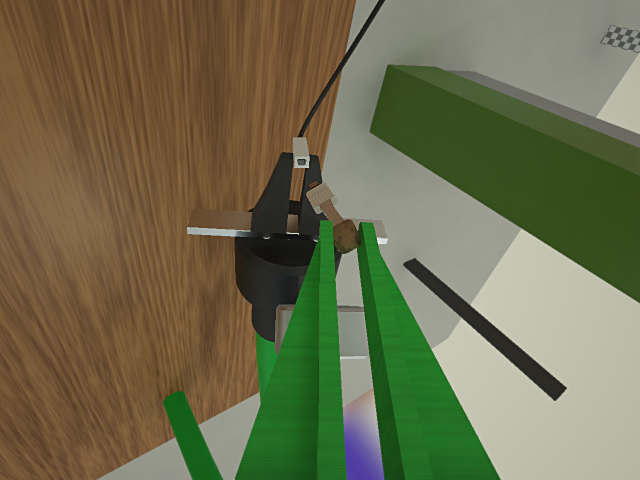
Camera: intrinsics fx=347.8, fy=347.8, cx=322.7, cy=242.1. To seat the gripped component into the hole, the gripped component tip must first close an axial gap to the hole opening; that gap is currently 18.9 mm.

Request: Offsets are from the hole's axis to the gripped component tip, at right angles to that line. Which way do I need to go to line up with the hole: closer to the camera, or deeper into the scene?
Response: Closer to the camera.
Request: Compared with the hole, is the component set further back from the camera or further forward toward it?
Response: Further back
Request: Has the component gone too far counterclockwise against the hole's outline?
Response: Yes
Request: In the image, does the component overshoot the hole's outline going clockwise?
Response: No.
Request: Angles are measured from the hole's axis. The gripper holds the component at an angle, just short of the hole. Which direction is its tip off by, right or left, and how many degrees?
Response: Left, 9 degrees
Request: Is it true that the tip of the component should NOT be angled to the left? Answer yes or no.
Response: yes
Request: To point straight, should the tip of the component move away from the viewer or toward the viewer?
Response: toward
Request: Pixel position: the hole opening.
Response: (301, 162)
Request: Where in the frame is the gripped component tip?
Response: (313, 185)
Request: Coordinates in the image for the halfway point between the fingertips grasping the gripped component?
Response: (344, 229)
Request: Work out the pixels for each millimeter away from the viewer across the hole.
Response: 1.7
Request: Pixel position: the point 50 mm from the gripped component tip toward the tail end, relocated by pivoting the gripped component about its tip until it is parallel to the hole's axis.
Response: (323, 241)
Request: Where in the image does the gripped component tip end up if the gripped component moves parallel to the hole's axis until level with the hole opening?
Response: (311, 169)
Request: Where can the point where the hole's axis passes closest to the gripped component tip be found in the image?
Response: (303, 177)
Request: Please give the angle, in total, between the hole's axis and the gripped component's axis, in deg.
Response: 10°
